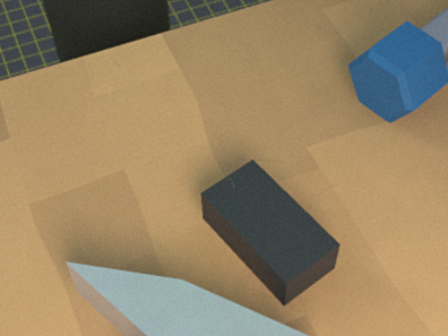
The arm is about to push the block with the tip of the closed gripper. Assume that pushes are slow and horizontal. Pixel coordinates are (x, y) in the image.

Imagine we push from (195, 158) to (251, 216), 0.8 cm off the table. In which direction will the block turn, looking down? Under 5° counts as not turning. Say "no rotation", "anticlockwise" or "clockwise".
no rotation
